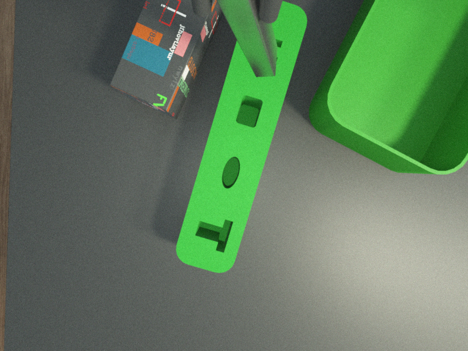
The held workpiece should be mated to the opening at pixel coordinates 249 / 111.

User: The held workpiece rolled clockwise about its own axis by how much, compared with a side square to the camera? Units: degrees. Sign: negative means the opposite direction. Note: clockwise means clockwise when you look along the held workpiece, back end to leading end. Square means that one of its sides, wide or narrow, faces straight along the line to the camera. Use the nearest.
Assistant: +23.5
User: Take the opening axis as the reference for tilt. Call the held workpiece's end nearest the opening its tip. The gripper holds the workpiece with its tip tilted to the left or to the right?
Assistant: The tip is tilted to the right.
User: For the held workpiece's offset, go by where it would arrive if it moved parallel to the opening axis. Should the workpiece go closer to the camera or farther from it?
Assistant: Closer
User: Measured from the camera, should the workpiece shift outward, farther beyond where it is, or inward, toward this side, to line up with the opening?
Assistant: Inward
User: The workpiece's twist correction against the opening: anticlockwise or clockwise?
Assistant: The twist correction is clockwise.
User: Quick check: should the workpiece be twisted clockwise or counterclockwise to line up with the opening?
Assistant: clockwise
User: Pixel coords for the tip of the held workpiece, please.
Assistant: (266, 62)
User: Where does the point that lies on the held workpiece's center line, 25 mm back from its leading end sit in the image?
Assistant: (258, 39)
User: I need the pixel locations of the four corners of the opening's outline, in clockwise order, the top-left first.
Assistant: (243, 94), (263, 100), (255, 128), (235, 122)
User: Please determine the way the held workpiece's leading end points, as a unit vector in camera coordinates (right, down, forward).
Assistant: [0.30, 0.03, 0.95]
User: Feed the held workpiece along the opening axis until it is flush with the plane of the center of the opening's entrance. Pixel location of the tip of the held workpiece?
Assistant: (260, 80)
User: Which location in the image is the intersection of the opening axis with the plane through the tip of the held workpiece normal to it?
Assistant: (253, 99)
